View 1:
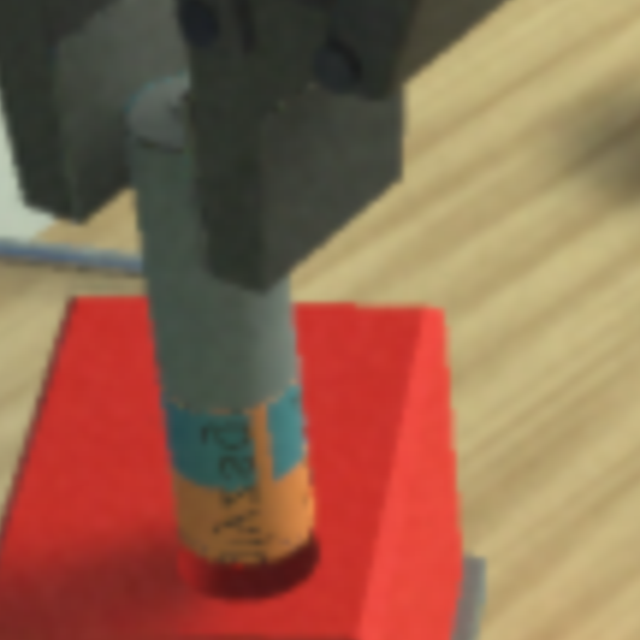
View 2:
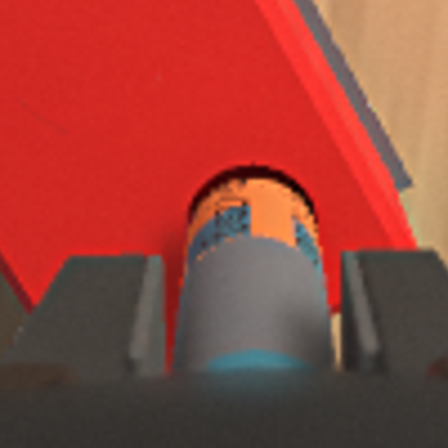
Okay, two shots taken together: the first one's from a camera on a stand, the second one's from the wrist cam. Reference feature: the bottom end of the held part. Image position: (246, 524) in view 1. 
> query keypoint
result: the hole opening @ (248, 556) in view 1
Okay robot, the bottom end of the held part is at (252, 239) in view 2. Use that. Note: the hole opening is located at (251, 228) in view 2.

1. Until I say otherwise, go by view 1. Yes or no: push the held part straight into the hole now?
Yes. It's lined up and straight, so push it straight in.
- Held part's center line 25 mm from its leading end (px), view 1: (222, 326)
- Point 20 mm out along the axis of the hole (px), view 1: (230, 401)
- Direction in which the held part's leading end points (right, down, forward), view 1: [0.03, 0.70, 0.72]
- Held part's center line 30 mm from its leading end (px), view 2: (254, 348)
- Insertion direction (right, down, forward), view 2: [-0.02, -0.25, 0.97]
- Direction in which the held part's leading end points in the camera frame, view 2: [-0.02, -0.25, 0.97]
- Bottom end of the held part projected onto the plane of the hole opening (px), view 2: (252, 227)
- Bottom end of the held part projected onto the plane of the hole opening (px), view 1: (250, 556)
